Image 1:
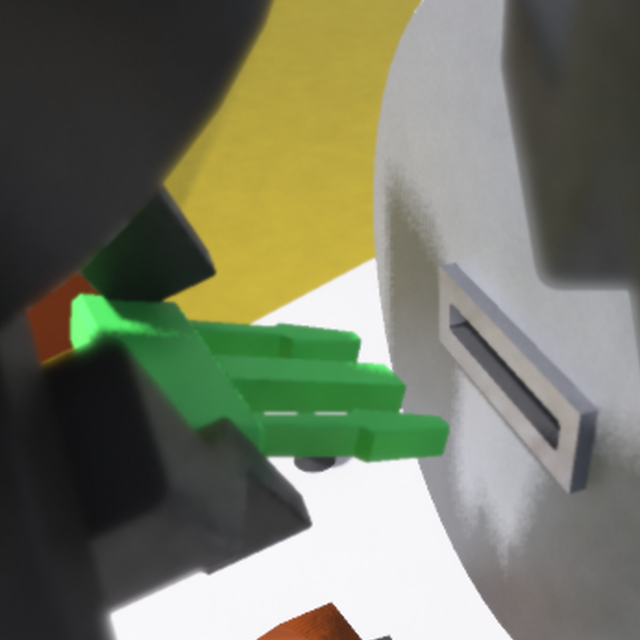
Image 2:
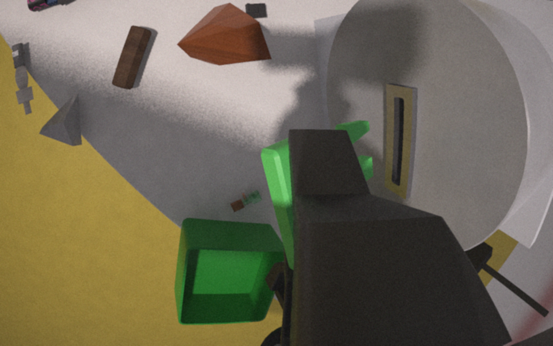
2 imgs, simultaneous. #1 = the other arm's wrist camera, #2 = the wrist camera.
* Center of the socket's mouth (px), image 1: (499, 371)
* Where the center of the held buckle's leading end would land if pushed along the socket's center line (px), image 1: (509, 361)
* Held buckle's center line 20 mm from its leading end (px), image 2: (333, 187)
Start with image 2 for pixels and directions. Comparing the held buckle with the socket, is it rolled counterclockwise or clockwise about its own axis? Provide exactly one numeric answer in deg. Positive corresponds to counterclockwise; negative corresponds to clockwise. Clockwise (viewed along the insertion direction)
6
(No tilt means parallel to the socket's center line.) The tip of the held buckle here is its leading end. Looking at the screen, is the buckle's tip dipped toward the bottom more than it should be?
No
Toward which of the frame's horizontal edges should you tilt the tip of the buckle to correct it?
Toward the bottom edge
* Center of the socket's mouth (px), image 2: (398, 143)
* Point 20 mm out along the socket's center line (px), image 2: (360, 154)
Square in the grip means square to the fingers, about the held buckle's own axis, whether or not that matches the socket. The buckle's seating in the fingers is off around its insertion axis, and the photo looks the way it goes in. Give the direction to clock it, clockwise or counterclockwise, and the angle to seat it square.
clockwise, 27°
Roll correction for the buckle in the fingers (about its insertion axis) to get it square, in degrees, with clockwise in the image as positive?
27°
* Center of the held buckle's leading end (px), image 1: (394, 389)
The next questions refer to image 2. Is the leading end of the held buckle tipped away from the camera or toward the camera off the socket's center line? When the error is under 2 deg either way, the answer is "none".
Away
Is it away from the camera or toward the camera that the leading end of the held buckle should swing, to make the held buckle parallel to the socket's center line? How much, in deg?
15 deg toward
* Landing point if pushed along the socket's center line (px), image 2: (404, 152)
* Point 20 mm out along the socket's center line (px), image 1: (383, 400)
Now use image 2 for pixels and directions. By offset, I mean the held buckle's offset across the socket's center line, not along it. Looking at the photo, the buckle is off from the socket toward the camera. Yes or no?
Yes
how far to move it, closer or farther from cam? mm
farther, 2 mm
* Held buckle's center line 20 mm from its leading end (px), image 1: (265, 384)
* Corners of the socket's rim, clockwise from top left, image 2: (393, 96), (404, 98), (399, 186), (391, 181)
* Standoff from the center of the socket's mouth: 19 mm
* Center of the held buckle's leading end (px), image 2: (367, 165)
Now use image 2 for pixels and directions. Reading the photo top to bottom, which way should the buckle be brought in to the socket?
Toward the top
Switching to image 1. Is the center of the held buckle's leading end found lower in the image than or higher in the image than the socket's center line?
Higher
